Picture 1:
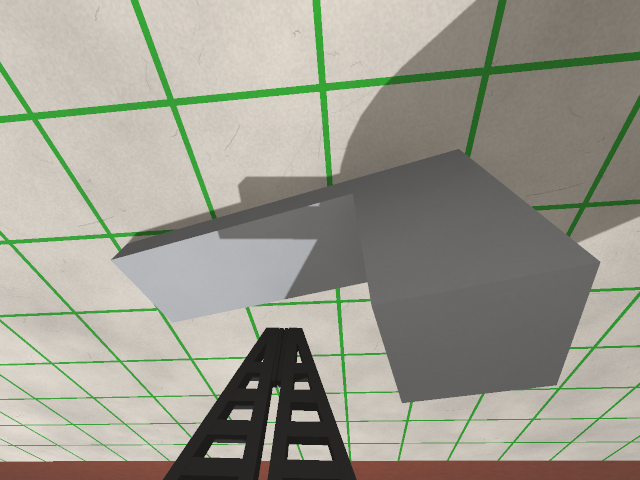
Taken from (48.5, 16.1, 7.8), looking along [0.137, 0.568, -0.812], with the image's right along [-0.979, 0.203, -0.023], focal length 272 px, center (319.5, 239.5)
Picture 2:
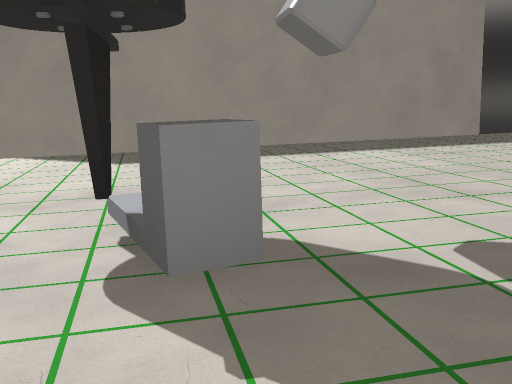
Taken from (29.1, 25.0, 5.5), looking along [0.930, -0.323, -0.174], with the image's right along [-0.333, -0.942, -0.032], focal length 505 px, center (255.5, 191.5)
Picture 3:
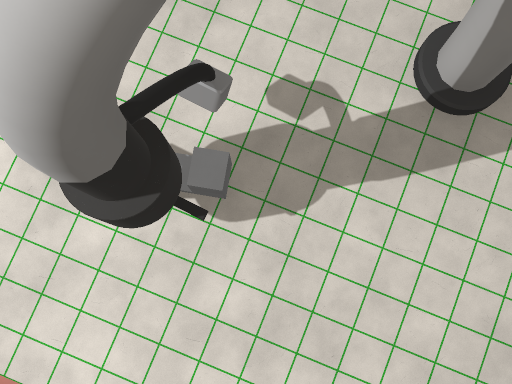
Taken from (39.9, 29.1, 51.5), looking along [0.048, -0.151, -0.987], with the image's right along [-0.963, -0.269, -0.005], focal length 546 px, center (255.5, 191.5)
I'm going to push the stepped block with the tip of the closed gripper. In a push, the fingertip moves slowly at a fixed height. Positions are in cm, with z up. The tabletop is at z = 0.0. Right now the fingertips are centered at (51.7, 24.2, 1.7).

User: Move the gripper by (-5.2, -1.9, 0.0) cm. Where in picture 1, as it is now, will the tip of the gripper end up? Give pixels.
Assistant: (431, 275)

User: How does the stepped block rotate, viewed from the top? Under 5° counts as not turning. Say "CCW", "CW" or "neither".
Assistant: CCW

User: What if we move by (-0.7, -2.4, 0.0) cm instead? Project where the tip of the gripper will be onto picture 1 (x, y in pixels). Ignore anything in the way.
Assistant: (283, 283)

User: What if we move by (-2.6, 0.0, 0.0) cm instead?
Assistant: (355, 324)
